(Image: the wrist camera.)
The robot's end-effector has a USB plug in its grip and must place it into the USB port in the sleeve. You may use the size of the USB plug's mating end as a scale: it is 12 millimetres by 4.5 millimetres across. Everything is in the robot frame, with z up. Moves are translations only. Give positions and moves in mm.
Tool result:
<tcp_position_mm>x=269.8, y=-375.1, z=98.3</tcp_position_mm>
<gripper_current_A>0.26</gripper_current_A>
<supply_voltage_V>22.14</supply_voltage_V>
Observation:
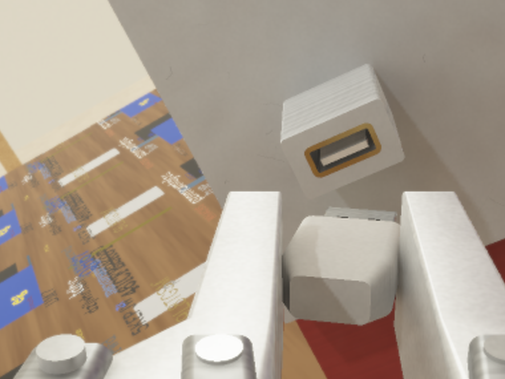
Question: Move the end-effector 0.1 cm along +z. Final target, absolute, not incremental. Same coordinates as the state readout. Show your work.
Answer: Now at x=269.8, y=-375.1, z=98.3
Move by x=0.0, y=0.0, z=1.0
x: 269.8 + 0.0 = 269.8
y: -375.1 + 0.0 = -375.1
z: 98.3 + 1.0 = 99.3
Answer: x=269.8, y=-375.1, z=99.3
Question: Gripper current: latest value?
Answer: 0.26 A
